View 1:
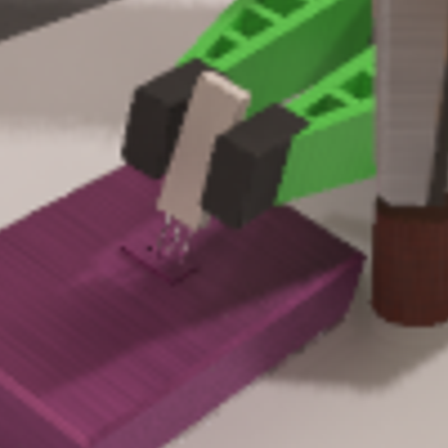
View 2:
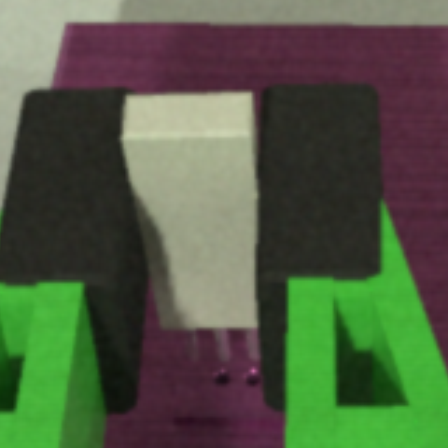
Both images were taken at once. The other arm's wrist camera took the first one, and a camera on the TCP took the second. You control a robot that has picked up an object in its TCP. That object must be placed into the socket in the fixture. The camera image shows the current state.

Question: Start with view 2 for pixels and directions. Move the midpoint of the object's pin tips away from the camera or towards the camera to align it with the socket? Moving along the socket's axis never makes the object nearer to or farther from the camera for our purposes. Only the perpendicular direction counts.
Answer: towards

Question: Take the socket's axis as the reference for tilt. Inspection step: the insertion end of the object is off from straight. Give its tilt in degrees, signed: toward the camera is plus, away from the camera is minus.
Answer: -8°

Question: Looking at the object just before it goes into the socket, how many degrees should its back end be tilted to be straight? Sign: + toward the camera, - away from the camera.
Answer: -8°

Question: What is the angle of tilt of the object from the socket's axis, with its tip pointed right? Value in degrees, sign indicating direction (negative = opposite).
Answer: 1
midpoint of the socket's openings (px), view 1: (160, 254)
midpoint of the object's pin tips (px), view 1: (169, 253)
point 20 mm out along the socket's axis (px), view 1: (181, 163)
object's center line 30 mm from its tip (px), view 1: (218, 106)
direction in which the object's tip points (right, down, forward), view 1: [-0.27, 0.81, 0.52]
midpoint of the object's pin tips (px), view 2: (224, 355)
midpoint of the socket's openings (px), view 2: (252, 378)
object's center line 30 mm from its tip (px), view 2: (192, 149)
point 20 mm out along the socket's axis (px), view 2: (240, 221)
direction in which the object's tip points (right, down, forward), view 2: [0.04, 0.71, 0.70]
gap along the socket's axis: 2.1 mm
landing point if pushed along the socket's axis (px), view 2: (226, 370)
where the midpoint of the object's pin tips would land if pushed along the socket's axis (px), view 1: (167, 262)

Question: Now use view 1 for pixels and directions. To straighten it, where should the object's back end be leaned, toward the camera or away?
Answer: It should be leaned toward the camera.

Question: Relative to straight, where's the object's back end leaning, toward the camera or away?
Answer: It's leaning away from the camera.
